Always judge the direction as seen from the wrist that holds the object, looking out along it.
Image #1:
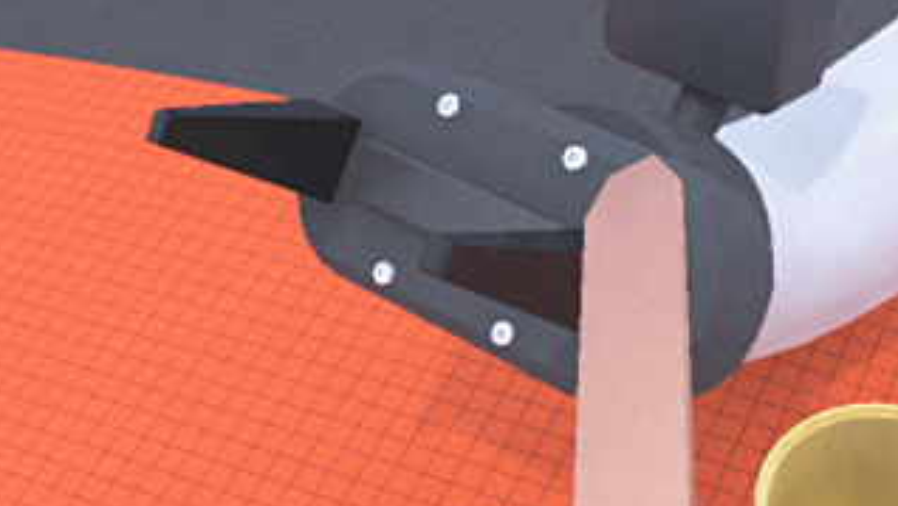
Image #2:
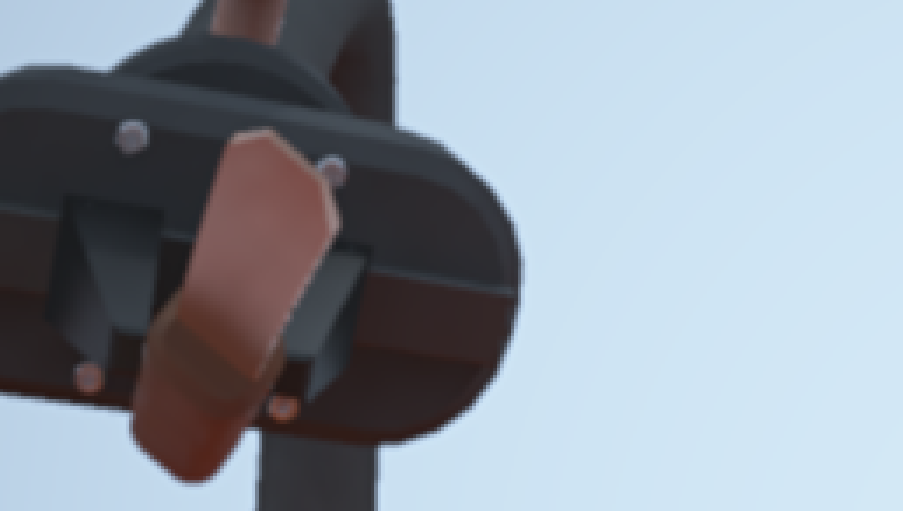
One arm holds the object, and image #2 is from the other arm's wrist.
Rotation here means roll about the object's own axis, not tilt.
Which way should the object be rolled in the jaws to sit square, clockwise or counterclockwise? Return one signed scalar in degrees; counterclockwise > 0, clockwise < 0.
-30.9
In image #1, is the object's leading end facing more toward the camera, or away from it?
Away
